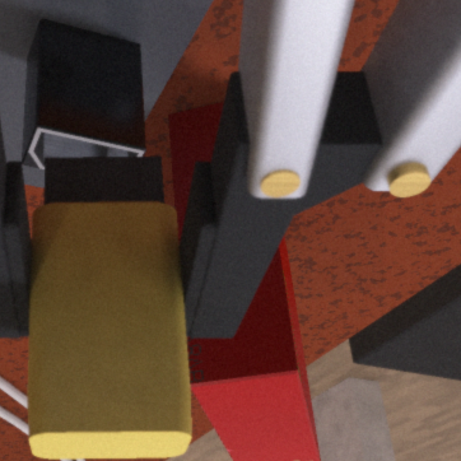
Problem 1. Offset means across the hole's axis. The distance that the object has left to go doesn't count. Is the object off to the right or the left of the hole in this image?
The right

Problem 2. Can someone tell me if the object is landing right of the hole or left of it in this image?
It's landing right of it.

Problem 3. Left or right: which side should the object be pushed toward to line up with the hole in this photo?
left

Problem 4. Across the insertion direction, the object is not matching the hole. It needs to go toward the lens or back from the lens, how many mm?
Back from the lens, 13.6 mm.

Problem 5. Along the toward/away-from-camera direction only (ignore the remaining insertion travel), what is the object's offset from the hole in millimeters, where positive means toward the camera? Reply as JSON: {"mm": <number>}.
{"mm": 13.6}

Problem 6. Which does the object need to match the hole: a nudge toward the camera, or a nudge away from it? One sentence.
It needs a nudge away from the camera.

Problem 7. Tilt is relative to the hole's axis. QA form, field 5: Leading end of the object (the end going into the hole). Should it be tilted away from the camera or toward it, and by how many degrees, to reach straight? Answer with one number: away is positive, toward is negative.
2.5°

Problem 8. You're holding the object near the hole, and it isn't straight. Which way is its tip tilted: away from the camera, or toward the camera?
toward

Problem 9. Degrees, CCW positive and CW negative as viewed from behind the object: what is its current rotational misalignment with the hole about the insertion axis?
18.1°

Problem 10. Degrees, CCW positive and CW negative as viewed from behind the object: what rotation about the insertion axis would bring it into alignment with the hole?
-18.1°

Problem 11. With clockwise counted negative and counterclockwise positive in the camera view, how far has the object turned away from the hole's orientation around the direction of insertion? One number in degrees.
+18.1°
